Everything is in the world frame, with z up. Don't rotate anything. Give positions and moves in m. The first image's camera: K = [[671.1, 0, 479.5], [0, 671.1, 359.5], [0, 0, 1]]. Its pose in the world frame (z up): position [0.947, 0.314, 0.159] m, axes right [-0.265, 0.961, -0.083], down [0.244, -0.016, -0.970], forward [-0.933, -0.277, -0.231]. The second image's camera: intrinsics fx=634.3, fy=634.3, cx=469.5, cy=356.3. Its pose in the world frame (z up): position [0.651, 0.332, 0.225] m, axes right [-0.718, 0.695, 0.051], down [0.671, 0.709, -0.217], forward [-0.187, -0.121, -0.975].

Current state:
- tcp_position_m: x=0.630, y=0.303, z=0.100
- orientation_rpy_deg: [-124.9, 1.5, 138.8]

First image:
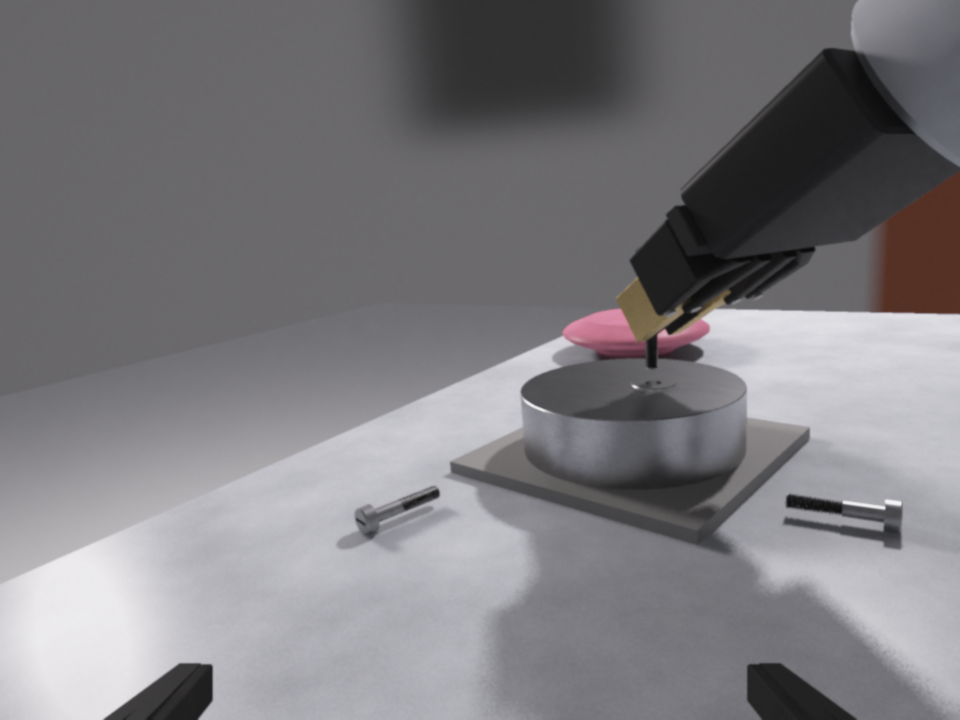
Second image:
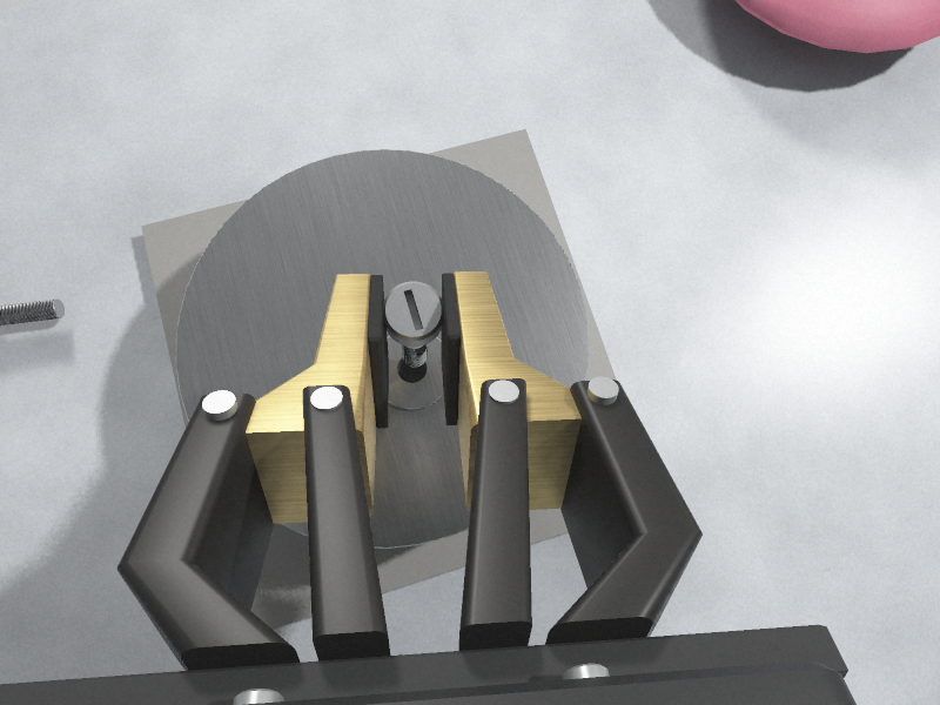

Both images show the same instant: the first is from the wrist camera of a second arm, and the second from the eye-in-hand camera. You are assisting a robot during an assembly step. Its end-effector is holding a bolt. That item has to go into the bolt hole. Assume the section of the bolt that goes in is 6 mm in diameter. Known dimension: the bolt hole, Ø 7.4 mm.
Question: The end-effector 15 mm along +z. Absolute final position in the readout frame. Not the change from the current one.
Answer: x=0.630, y=0.303, z=0.115
